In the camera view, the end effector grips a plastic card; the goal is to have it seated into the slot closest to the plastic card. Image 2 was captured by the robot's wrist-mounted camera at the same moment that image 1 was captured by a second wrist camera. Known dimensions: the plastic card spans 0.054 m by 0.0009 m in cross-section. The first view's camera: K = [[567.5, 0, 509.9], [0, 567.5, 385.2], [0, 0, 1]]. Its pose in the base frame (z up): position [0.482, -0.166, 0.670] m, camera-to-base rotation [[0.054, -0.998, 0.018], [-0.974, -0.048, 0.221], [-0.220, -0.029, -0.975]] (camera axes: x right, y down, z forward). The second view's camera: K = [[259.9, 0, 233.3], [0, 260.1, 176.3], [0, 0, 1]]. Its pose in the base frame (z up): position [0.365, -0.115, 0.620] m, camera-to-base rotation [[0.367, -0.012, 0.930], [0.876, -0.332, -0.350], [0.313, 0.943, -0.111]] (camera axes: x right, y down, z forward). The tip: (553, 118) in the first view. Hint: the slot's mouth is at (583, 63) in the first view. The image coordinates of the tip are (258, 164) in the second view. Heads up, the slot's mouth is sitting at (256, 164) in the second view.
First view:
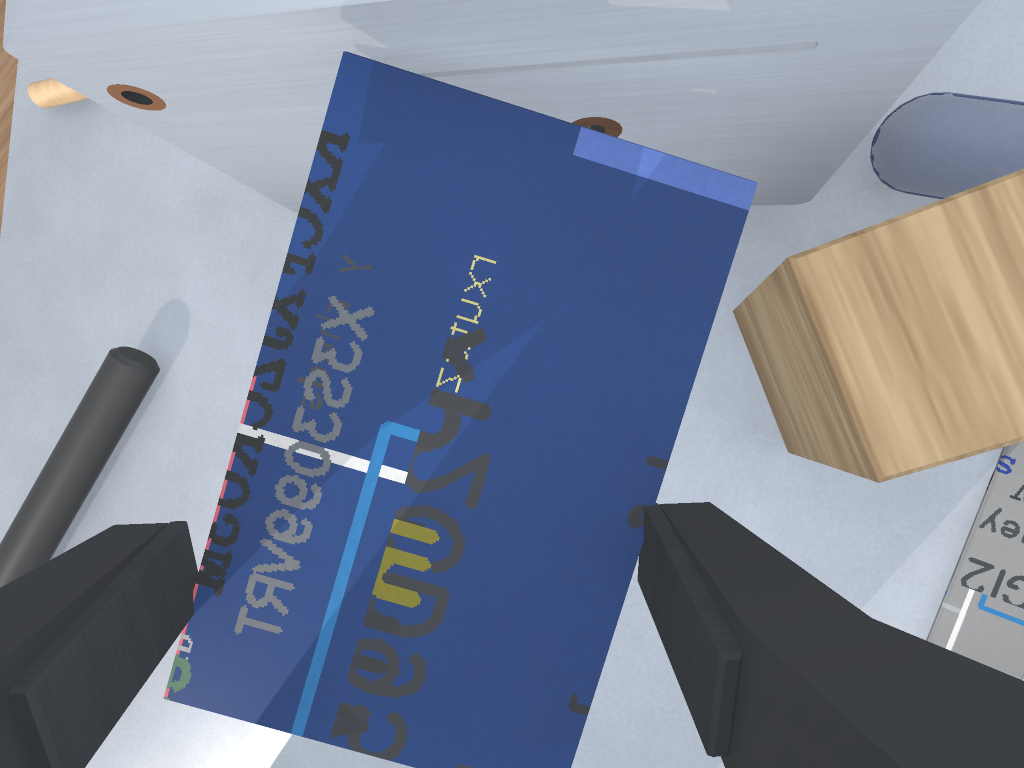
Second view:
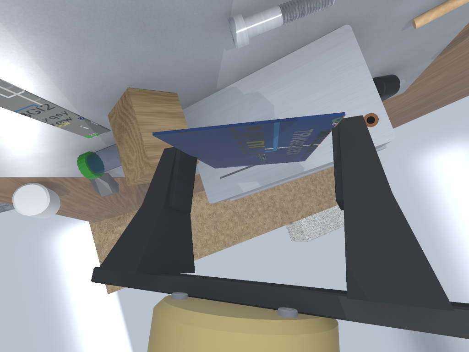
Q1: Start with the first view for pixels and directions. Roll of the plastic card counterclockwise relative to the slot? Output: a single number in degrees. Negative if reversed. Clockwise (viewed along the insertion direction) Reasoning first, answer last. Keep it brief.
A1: Across its tip, its midline runs from (355, 55) to (746, 179)
Matched to the slot, that would run from (373, 82) to (763, 160)
So it's rolled about 15° clockwise
So: -15

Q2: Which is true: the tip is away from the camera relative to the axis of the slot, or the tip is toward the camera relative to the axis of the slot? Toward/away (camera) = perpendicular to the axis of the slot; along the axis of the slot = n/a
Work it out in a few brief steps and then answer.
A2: The first view: tip at (553, 118), slot at (583, 63)
The second view: tip at (258, 164), slot at (256, 164)
Let g be the gap along the axis, d the offset away from the first view's camera, and s the offset to the right in the first view
s ≈ -3.4 mm
In the first view it looks 5.9 mm out along the axis: 0.86 g + 0.51 d + 0.01 s = 5.9
In the second view it looks 0.0 mm across the axis (down is positive): -0.95 d + 0.31 s = 0.0
Solving: g = 7.6 mm, d = -1.1 mm
So: toward

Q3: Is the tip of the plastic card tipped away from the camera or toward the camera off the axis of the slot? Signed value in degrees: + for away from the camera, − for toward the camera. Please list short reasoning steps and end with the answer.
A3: If it were straight, the plastic card would be seen about 64° from end-on
It's seen about 68° from end-on
Its back end leans 68 - 64 = 4° away from the camera, so its tip points toward the camera
So: -4

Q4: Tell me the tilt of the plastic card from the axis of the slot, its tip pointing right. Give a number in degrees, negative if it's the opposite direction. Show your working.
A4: Tip at (553, 118)
50 mm back along its center line: (440, 496)
If it were straight, that would be at (532, 518)
The difference has a component of 94.9 px left
At about 7.86 px/mm, that's 94.9 / 7.86 = 12.1 mm
Its back end leans asin(12.1 / 50) = 14° that way, so its tip points right
So: 14

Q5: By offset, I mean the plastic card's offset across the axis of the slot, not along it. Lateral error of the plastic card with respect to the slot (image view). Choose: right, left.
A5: Left

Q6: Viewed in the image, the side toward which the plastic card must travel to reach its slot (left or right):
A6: Right
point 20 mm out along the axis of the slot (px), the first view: (575, 219)
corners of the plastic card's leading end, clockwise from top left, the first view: (354, 53), (747, 178), (744, 180), (356, 57)
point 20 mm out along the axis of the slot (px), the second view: (246, 162)
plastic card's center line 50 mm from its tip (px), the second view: (253, 148)
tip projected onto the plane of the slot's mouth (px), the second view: (262, 164)
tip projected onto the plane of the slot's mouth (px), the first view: (556, 57)
